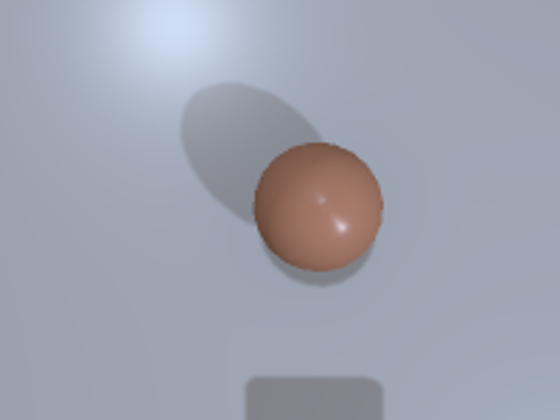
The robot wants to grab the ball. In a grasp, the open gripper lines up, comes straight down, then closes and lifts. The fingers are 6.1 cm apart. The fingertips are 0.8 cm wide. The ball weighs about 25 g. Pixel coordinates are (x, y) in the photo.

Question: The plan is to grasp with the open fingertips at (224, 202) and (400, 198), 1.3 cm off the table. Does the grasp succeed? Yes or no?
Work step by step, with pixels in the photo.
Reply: Way in: clear.
The fingers overlap it by 3.0 cm from their tips.
Width at the pads: 4.2 cm
Once gripped, the pads press on it head-on.
Weight: about 25 g
Center of mass: (318, 207), 0.3 cm horizontally from the middle of where it's gripped
The pads can hold that.
Answer: Yes
